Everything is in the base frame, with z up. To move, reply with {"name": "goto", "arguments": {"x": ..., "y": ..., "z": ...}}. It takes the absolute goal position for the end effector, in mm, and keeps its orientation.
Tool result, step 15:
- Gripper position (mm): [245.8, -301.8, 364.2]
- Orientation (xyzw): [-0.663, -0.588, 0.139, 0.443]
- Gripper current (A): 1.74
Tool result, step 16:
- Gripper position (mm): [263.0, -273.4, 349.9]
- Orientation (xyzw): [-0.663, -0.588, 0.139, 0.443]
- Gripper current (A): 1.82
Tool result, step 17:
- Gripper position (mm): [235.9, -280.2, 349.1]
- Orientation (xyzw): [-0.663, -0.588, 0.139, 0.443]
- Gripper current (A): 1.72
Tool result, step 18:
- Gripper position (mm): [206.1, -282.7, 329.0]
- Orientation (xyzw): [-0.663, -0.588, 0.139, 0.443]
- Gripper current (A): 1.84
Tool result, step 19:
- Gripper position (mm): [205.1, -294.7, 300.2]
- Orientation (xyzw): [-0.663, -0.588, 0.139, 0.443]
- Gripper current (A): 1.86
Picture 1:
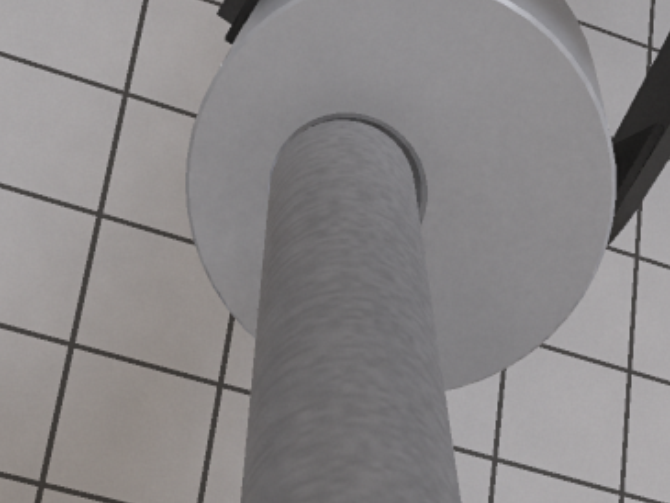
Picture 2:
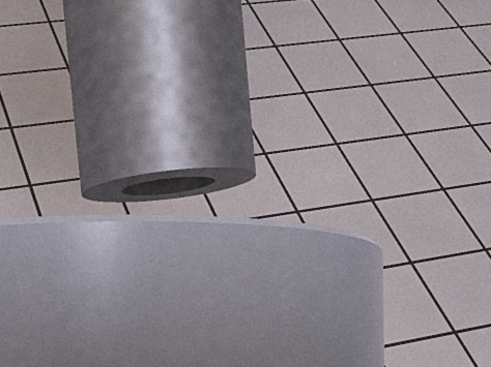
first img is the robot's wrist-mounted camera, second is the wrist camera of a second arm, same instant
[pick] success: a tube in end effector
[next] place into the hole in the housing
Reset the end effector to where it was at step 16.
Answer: {"name": "goto", "arguments": {"x": 263.0, "y": -273.4, "z": 349.9}}
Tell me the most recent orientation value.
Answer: [-0.663, -0.588, 0.139, 0.443]
